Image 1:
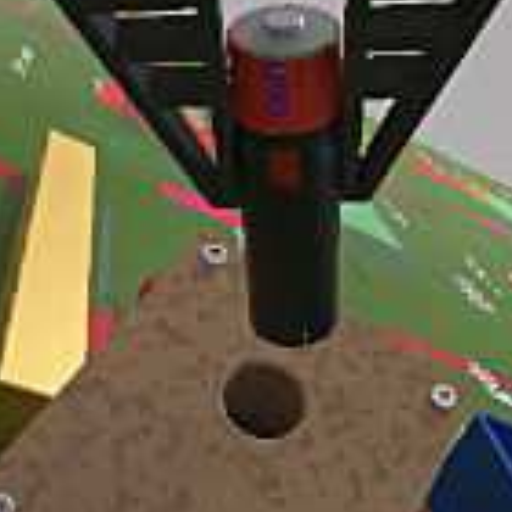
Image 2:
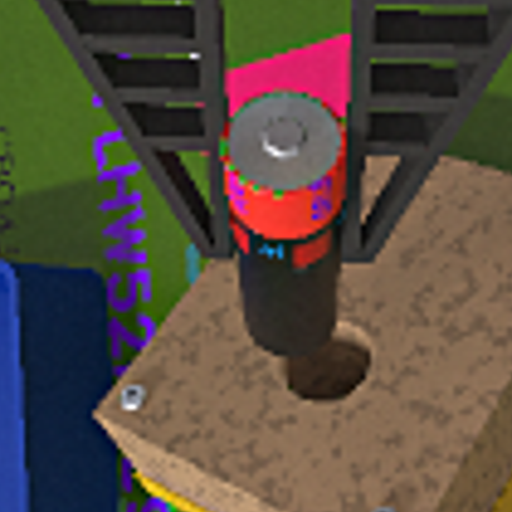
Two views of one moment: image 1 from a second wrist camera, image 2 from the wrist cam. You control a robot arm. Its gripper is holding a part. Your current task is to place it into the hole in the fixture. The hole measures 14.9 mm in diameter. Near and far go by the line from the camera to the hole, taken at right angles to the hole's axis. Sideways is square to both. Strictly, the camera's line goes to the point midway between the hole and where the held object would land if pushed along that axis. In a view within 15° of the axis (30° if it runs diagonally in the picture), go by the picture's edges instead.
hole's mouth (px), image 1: [264, 399]
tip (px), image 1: [293, 316]
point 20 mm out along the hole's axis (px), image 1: [291, 342]
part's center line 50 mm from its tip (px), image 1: [283, 28]
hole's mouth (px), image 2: [326, 361]
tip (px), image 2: [290, 314]
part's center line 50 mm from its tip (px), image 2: [284, 140]
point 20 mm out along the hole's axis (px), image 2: [295, 291]
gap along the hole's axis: 20.3 mm
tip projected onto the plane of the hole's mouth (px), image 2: [323, 385]
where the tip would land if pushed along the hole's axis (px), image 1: [266, 376]
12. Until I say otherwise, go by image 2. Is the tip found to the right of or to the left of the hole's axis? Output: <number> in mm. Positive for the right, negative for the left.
-2.1
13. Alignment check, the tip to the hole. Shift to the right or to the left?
right
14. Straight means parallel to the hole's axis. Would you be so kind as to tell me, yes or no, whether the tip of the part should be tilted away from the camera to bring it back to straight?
No
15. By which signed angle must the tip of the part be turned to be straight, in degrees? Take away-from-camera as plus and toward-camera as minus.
-17°
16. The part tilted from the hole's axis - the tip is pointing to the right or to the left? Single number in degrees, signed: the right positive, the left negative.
-9
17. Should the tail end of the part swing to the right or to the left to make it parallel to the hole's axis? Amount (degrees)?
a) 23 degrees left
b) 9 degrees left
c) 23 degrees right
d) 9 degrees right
b
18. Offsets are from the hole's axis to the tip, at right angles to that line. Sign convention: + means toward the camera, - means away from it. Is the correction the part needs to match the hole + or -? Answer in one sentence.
The correction is -.
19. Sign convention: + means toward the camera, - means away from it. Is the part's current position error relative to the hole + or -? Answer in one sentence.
The error is +.
